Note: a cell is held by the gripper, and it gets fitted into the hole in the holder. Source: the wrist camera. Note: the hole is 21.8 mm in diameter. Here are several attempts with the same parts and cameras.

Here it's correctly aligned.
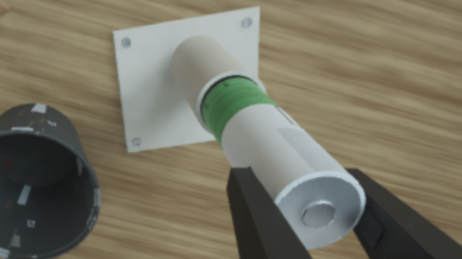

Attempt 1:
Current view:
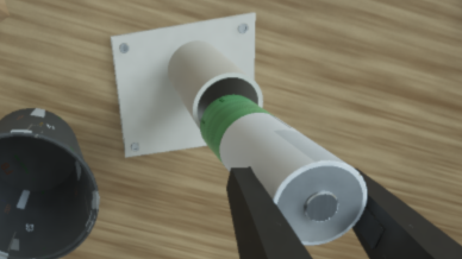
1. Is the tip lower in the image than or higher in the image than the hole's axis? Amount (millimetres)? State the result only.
lower, 4.9 mm
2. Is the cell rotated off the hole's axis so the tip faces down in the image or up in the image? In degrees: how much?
down, 5°
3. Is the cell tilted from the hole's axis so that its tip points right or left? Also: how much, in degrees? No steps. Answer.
0°
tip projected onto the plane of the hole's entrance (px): (226, 120)

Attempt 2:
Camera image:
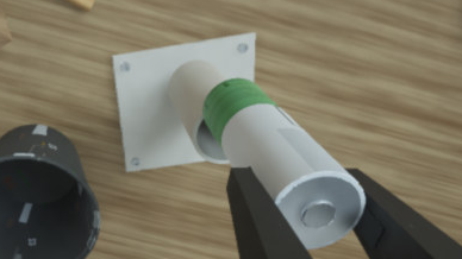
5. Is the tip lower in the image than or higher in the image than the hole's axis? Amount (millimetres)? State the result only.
higher, 10.9 mm
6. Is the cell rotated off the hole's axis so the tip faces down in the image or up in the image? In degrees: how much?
0°
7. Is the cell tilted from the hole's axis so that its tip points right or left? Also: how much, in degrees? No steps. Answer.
0°
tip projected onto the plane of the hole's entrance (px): (231, 105)

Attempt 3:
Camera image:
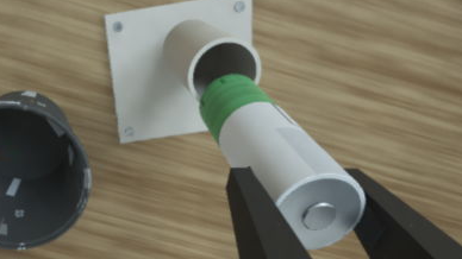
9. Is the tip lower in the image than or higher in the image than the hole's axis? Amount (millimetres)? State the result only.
lower, 9.6 mm
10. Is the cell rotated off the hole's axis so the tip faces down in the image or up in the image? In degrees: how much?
up, 6°
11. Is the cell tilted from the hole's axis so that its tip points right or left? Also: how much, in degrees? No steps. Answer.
left, 1°
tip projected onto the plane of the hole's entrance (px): (227, 102)

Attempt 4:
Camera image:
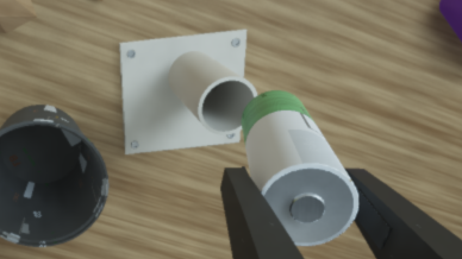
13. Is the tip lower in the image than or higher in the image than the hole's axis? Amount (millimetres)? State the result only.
higher, 4.3 mm
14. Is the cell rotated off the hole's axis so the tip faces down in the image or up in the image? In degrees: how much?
down, 1°
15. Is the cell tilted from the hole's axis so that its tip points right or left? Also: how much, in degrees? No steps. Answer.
right, 17°
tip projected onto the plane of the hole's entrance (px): (241, 96)
